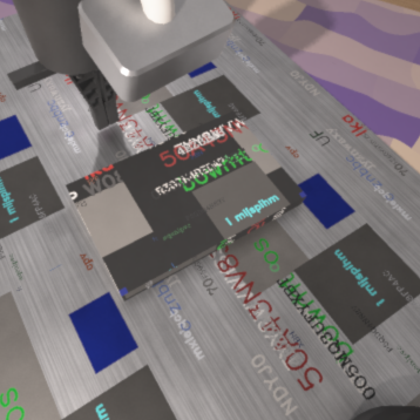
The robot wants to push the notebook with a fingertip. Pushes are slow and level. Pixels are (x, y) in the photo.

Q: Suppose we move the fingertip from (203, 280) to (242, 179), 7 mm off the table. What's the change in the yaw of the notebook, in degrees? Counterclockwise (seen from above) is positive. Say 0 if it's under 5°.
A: 23
